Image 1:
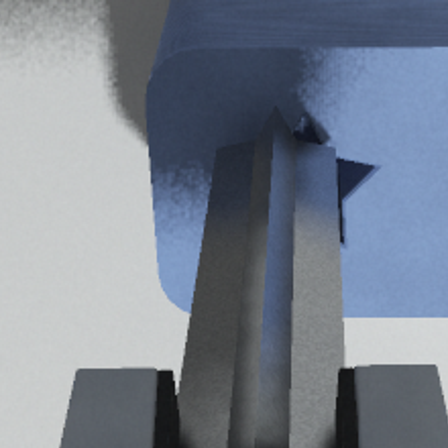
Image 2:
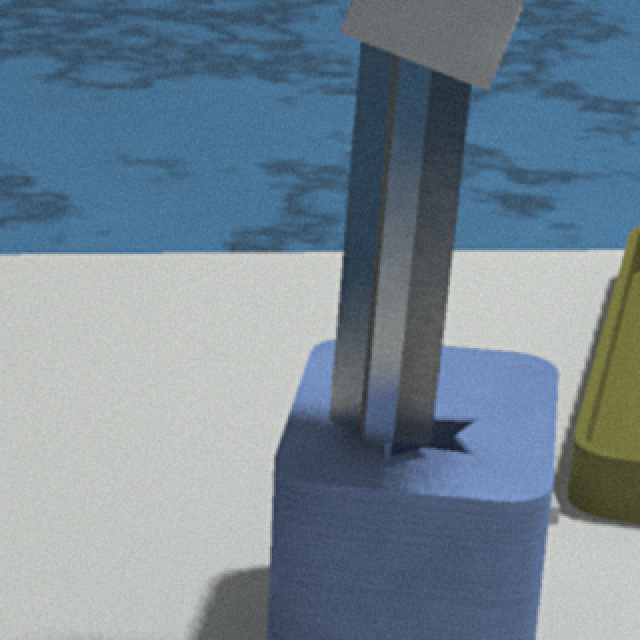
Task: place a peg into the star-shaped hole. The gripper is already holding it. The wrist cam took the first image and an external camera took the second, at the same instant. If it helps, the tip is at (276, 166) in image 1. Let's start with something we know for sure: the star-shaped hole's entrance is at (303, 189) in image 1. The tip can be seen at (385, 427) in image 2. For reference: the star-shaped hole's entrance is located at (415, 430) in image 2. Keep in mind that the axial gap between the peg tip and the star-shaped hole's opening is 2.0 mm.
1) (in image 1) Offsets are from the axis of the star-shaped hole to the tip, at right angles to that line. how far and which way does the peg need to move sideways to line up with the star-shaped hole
4 mm right
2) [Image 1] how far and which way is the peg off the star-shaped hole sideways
4 mm left
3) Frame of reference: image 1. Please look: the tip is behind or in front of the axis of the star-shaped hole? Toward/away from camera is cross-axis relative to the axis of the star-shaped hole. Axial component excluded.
In front
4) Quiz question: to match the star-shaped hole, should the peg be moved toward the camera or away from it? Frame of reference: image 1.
Away from it
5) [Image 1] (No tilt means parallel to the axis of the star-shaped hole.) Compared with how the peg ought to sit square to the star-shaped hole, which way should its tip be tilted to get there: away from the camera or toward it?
Away from the camera
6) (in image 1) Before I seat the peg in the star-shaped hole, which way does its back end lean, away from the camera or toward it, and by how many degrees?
Away from the camera, by 2 degrees.
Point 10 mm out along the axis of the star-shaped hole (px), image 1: (304, 217)
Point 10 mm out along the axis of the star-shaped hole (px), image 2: (419, 377)
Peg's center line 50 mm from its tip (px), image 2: (414, 146)
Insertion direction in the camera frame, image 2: [-0.05, 0.88, 0.47]
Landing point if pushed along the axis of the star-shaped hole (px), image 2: (385, 438)
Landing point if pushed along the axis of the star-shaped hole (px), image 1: (276, 161)
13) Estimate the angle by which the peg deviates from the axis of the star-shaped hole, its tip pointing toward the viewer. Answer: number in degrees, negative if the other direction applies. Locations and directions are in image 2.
-2
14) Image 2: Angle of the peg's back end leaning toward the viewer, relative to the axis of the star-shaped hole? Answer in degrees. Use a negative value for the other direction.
2
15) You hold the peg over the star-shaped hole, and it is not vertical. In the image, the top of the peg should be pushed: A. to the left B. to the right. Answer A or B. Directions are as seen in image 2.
A
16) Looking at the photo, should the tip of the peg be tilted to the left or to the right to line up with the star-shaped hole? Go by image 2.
To the right.
